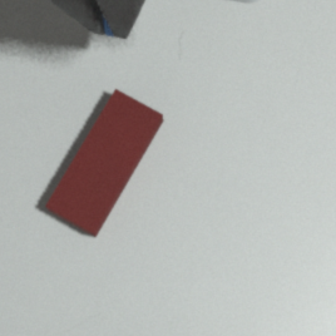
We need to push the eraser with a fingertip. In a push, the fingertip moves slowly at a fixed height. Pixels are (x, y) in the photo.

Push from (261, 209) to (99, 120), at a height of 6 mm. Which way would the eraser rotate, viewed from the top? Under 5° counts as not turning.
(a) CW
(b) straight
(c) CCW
c
